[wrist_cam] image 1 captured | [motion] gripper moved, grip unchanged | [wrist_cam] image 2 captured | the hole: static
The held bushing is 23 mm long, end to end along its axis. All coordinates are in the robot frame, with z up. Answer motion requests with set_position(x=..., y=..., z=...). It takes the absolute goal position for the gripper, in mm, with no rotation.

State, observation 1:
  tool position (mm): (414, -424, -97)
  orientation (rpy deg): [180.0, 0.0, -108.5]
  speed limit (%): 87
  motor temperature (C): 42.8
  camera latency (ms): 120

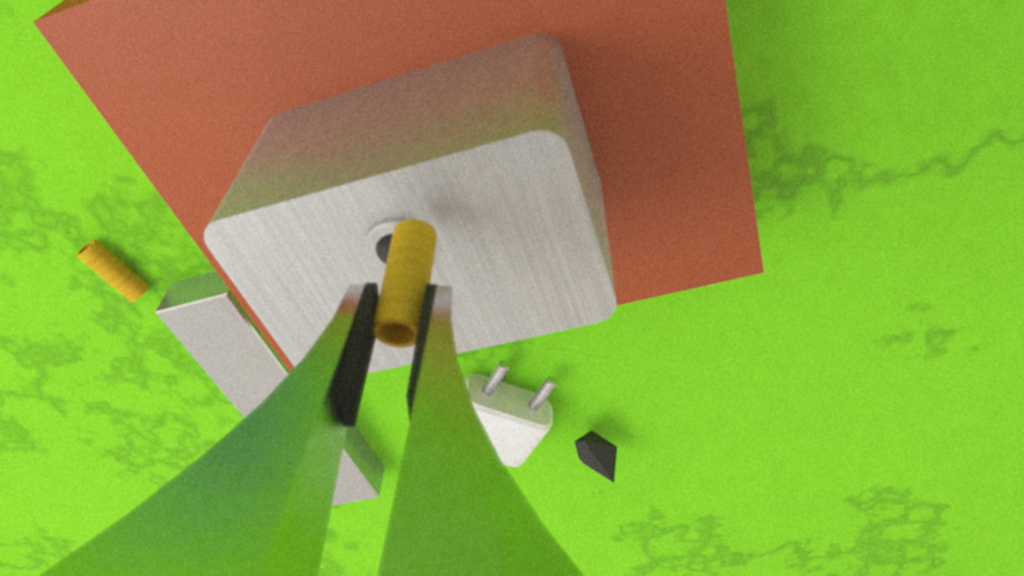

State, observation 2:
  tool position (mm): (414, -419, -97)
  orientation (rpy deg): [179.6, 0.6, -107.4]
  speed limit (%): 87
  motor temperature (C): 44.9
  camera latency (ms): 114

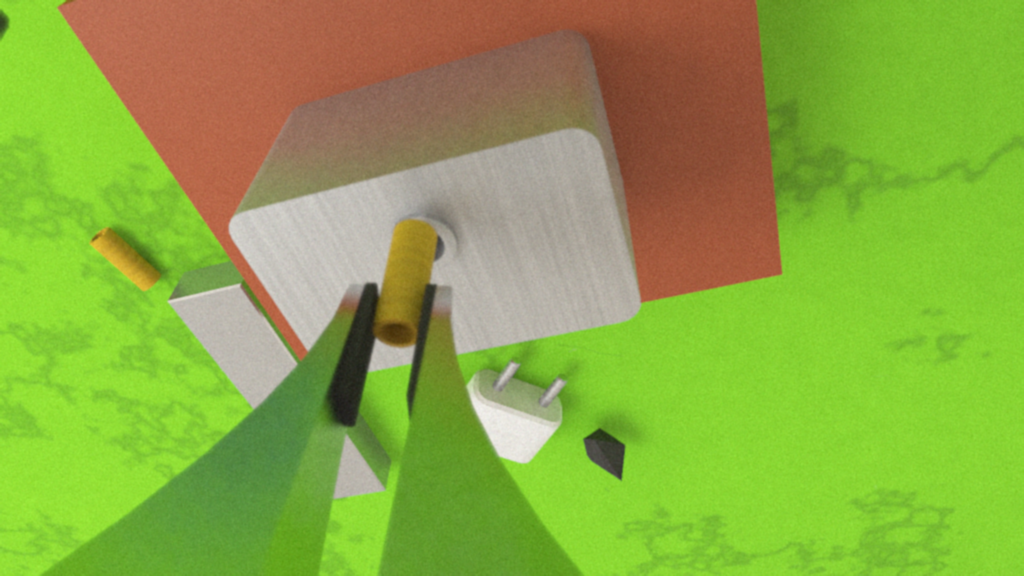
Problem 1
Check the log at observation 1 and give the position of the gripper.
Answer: (414, -424, -97)
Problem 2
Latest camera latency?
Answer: 114 ms
